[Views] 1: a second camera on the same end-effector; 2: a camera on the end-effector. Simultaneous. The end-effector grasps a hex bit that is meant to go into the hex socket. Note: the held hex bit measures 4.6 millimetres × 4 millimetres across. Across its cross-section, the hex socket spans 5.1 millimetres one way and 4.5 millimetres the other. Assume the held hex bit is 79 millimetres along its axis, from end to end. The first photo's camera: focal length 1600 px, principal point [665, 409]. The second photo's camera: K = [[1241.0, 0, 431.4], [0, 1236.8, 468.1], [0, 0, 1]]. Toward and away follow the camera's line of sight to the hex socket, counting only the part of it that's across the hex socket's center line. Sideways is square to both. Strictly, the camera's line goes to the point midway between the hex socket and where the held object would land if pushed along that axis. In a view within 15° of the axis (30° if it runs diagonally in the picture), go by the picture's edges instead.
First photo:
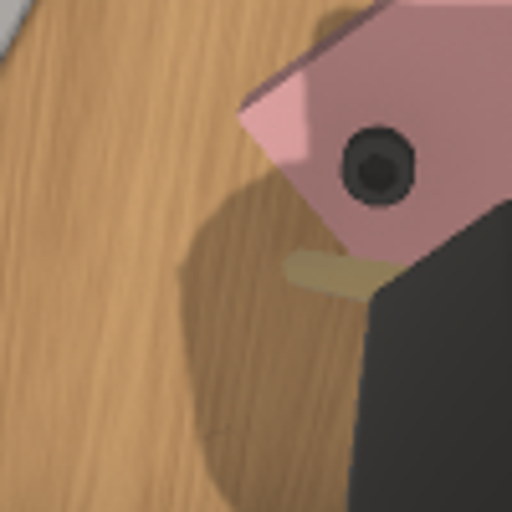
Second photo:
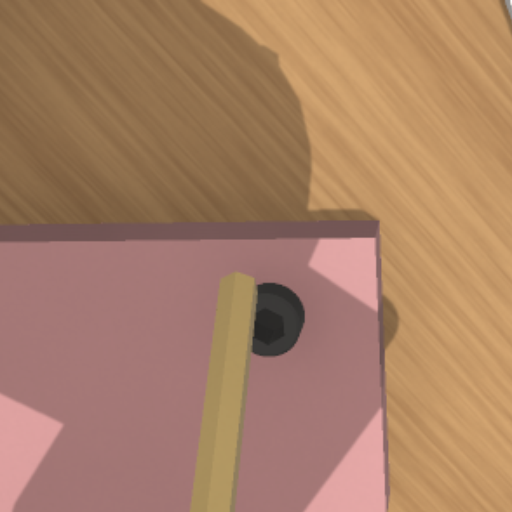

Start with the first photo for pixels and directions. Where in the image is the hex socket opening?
[377, 173]
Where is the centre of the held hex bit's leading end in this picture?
[300, 268]
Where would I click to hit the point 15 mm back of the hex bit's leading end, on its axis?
[340, 276]
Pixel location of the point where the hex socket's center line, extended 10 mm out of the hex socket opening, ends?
[374, 201]
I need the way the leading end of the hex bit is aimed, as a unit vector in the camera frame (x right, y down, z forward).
[-0.48, -0.13, 0.87]
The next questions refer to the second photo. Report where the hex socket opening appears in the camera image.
[266, 326]
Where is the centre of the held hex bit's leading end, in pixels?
[239, 283]
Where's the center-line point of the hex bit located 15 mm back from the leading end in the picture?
[227, 382]
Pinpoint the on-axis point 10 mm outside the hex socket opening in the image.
[254, 353]
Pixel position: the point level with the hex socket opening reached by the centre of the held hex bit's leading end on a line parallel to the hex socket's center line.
[258, 249]
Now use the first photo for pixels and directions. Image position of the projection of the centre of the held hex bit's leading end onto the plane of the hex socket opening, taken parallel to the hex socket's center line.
[310, 223]
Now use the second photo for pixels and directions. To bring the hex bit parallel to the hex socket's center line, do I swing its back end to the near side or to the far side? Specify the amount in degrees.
24° to the near side
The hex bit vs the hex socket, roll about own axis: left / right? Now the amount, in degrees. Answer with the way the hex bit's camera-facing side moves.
1° left
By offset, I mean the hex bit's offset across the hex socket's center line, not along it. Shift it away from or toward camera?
Away
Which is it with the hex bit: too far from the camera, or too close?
Too close to the camera, 9 mm.
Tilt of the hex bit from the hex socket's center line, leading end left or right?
Left
